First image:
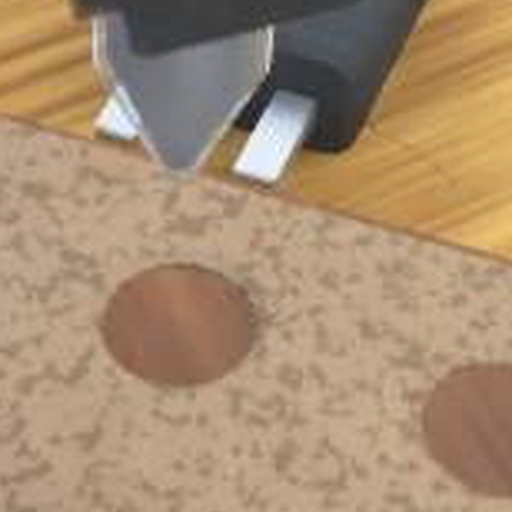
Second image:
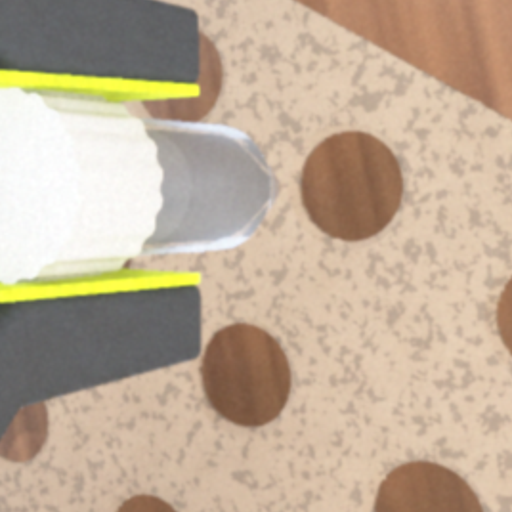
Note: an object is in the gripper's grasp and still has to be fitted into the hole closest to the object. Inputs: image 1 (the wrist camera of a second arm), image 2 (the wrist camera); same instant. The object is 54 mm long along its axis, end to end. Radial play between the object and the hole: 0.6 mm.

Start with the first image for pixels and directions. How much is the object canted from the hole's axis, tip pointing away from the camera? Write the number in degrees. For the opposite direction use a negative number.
0
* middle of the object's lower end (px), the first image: [178, 162]
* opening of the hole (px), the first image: [178, 318]
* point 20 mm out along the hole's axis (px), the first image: [182, 187]
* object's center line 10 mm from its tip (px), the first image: [181, 82]
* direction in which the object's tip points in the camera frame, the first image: [0.05, 0.60, 0.80]
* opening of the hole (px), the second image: [347, 186]
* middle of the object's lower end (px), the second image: [267, 188]
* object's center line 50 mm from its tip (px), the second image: [25, 185]
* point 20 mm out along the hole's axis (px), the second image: [283, 186]
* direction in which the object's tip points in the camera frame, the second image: [0.60, 0.00, 0.80]
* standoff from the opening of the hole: 23.6 mm
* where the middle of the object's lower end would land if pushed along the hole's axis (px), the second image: [344, 187]
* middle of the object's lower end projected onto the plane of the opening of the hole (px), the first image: [175, 320]

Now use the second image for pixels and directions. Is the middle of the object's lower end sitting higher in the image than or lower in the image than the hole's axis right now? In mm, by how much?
lower, 0.3 mm
